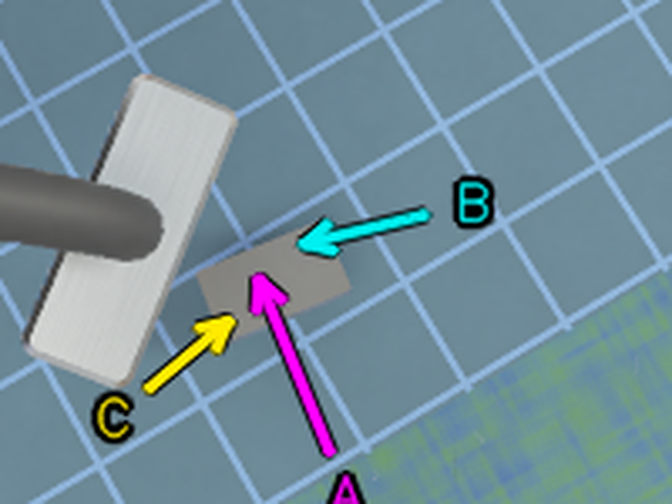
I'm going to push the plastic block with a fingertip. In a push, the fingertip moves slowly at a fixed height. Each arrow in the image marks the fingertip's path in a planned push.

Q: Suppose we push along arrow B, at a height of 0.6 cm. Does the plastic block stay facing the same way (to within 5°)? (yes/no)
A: no
